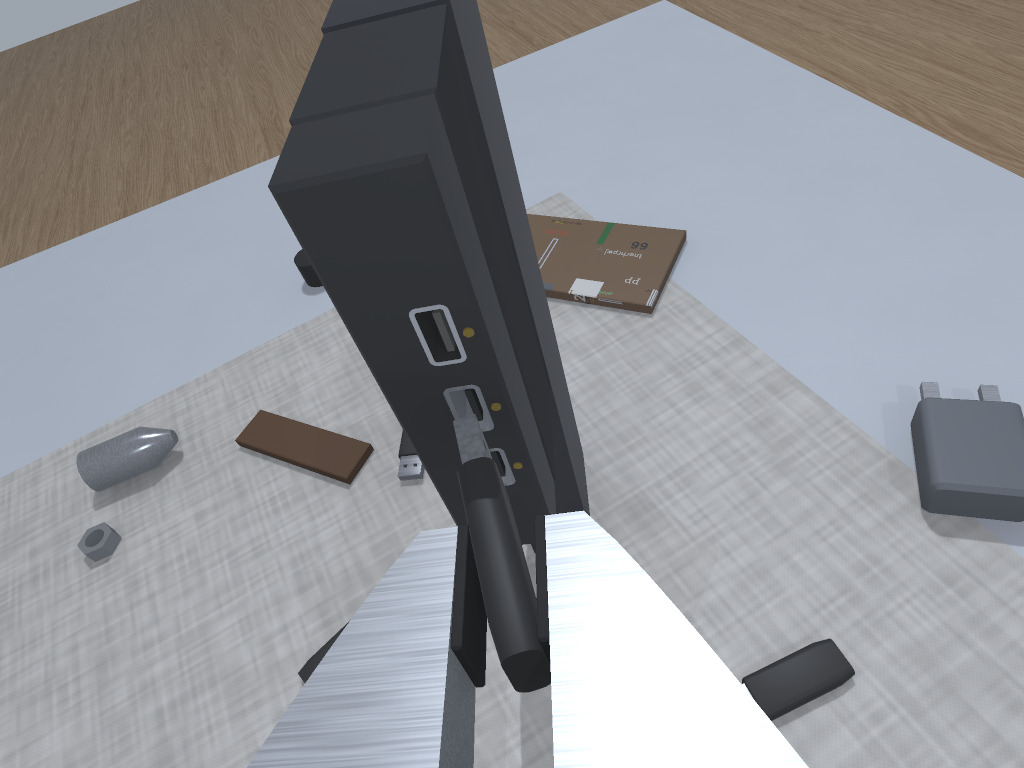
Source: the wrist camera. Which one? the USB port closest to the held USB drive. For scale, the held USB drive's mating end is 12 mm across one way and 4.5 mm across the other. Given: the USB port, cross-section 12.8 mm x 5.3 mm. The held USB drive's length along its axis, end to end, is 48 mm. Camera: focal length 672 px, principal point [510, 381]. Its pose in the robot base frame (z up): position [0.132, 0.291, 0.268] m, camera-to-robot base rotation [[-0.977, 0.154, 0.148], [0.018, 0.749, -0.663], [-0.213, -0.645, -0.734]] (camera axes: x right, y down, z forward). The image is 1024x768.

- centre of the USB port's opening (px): [469, 410]
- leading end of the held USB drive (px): [471, 436]
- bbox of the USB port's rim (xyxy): [447, 387, 489, 431]
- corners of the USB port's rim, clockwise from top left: [447, 391], [474, 387], [489, 427], [465, 431]
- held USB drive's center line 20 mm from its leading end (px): [491, 518]
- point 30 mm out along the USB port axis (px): [465, 547]
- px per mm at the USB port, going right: 5.0
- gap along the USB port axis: 0.0053 m
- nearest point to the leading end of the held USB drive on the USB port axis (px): [468, 431]
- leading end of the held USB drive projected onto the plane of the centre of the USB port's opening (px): [472, 415]
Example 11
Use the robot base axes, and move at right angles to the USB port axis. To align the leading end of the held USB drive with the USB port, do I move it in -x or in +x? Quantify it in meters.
0.0002 m +x
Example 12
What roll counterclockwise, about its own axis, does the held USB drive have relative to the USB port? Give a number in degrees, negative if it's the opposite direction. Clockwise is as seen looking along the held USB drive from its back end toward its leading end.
0
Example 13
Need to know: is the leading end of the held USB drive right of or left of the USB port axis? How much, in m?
0.0006 m right
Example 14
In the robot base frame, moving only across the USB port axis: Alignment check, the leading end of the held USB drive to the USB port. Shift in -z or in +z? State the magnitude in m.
0.0017 m +z
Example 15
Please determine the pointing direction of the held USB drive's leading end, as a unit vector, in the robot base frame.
[0.21, -0.97, -0.06]
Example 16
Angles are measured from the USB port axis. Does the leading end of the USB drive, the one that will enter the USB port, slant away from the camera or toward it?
away
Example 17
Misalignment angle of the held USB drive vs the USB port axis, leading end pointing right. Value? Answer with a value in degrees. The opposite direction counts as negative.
-11
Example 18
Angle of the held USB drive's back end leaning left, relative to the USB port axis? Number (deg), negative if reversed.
-11
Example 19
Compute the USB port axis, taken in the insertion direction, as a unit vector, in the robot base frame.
[0.00, -1.00, 0.00]
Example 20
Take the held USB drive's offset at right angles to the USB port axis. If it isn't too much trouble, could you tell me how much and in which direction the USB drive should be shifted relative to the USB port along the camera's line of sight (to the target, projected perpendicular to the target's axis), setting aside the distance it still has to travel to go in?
1.6 mm toward the camera
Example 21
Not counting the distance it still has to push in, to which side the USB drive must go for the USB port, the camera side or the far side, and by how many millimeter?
To the camera side, 1.6 mm.
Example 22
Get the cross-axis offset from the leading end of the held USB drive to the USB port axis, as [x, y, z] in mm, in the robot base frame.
[0.2, 0.0, 1.7]
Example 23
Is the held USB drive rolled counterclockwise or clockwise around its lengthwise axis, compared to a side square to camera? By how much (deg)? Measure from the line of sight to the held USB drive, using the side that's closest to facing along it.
6° counterclockwise
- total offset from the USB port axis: 0.0017 m
